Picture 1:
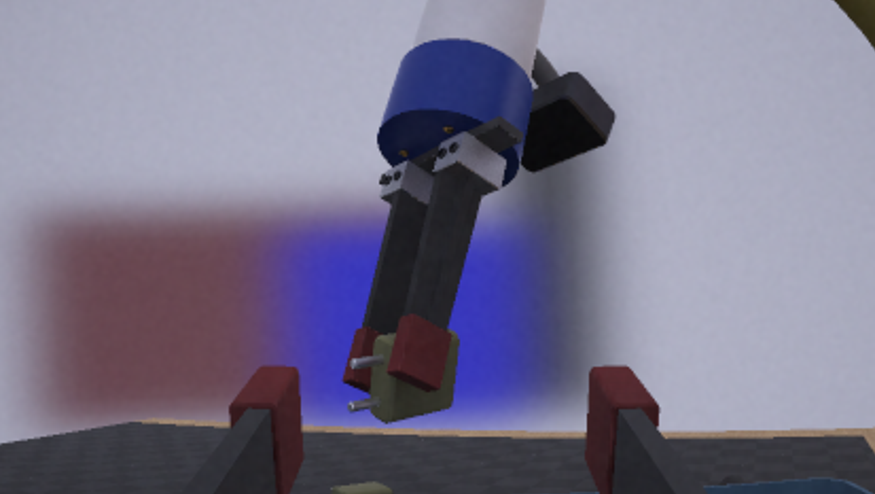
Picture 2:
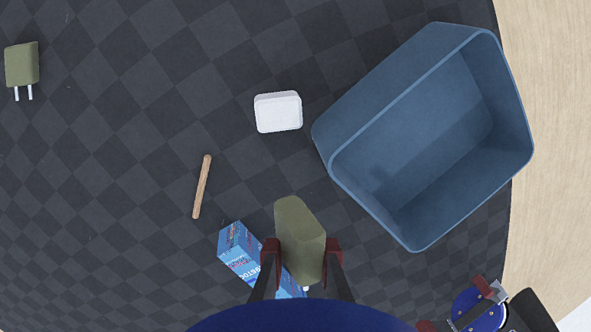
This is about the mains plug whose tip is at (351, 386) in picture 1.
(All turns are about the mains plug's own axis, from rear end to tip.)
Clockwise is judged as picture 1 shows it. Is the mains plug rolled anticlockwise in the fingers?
no

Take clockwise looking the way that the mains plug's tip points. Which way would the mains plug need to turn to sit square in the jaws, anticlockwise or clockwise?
clockwise
